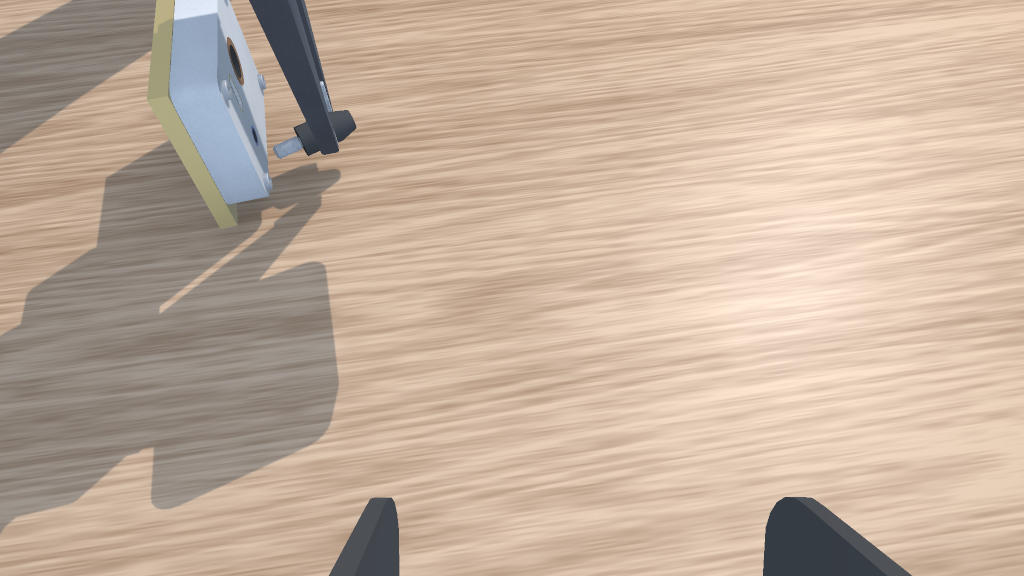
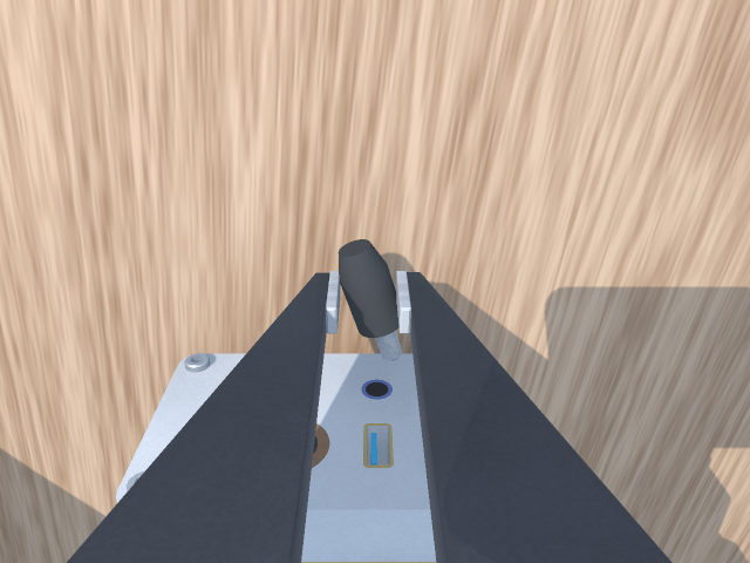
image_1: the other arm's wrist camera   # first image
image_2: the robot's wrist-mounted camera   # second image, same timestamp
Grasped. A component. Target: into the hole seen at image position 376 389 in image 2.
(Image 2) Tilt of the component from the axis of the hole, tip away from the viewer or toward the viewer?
Away
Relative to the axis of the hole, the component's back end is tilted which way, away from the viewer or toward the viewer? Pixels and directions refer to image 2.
Toward
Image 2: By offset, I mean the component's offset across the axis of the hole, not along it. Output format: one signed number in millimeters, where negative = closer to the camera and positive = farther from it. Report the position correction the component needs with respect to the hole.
-7.0
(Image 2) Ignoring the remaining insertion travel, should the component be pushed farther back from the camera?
No.
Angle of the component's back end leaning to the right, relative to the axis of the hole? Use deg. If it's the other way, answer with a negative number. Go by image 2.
-17
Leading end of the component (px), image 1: (275, 153)
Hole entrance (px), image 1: (254, 135)
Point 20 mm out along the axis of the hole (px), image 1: (306, 125)
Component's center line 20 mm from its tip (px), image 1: (321, 132)
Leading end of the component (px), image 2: (392, 355)
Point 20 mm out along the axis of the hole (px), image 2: (377, 322)
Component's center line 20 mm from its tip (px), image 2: (370, 293)
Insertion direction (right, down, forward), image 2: [0.00, 0.89, 0.46]
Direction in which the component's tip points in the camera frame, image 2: [0.29, 0.83, 0.48]
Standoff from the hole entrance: 5.6 mm
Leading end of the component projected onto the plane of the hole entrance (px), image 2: (392, 373)
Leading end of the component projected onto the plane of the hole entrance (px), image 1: (261, 156)
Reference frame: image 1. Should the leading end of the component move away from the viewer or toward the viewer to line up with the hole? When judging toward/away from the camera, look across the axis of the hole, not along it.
Toward
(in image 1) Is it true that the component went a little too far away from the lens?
Yes
